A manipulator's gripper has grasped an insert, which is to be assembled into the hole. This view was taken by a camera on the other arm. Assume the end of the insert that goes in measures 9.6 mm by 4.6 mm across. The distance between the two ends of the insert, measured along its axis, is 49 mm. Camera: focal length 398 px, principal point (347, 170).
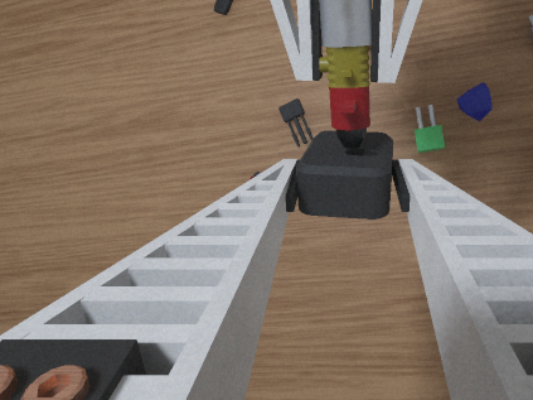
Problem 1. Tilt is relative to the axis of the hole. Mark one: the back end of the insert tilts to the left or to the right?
left

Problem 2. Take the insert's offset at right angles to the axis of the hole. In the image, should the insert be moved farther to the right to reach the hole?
Yes
